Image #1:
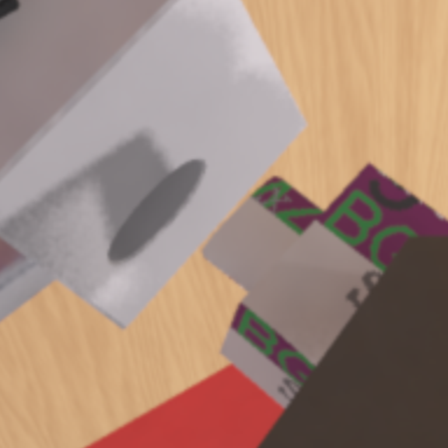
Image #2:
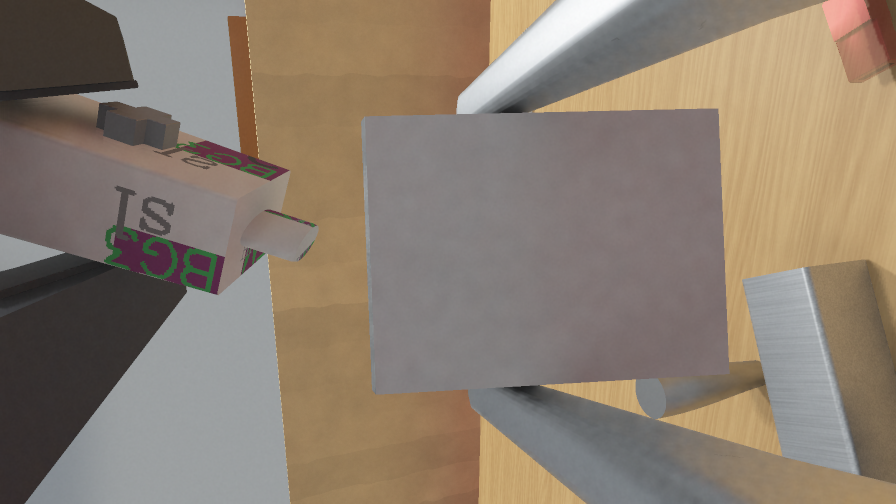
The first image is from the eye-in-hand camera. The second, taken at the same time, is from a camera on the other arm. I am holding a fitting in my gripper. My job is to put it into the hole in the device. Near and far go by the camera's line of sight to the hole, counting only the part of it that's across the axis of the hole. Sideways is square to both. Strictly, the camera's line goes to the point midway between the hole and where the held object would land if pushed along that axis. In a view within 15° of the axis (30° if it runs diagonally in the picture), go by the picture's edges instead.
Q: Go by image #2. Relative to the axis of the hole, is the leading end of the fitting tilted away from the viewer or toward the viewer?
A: Toward

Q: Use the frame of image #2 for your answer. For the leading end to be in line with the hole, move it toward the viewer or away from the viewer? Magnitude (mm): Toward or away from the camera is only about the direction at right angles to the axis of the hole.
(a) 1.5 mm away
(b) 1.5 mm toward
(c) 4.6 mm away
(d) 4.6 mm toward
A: d

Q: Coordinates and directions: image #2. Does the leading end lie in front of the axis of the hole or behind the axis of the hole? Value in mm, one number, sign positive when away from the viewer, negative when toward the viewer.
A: 4.6

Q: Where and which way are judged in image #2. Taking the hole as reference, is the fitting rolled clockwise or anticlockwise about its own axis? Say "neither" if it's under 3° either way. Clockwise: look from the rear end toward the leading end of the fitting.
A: Clockwise

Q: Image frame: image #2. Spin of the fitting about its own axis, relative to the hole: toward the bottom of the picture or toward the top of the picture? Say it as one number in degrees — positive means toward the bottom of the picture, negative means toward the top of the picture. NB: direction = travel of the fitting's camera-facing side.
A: 19

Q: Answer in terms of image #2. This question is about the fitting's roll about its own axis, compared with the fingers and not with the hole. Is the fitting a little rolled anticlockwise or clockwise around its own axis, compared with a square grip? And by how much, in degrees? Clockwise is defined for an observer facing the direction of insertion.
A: Anticlockwise, 1°

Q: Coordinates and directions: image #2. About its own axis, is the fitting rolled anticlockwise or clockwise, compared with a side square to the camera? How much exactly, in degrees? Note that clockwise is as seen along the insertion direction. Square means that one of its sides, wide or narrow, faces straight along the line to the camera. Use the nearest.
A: Clockwise, 21°

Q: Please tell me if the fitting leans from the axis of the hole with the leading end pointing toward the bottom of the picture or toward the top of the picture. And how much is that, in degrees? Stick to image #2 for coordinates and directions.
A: Down, 20°

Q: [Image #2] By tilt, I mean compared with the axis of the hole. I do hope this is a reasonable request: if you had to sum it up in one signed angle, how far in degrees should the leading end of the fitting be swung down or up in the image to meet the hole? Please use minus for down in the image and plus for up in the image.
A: +20°

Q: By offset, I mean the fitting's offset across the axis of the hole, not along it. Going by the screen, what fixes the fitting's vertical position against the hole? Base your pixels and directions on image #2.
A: Bring it higher

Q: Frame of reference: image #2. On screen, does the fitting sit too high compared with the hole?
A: No

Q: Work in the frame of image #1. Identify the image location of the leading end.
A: [239, 212]

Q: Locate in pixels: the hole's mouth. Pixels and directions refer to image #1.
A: [157, 211]

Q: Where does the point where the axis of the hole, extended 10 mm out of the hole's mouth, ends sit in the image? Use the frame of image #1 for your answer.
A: [220, 259]

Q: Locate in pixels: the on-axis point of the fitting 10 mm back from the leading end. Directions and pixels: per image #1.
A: [313, 271]

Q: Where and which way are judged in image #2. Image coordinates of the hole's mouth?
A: [370, 220]

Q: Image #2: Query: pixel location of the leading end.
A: [307, 243]

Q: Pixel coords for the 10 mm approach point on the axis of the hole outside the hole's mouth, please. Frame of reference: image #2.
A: [297, 222]

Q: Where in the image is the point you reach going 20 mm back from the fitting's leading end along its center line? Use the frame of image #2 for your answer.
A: [173, 199]

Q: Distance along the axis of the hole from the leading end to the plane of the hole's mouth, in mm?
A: 9.6 mm

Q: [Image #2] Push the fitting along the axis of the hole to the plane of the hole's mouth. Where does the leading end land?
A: [373, 240]

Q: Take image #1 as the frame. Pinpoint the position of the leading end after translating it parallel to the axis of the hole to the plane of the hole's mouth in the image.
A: [178, 168]
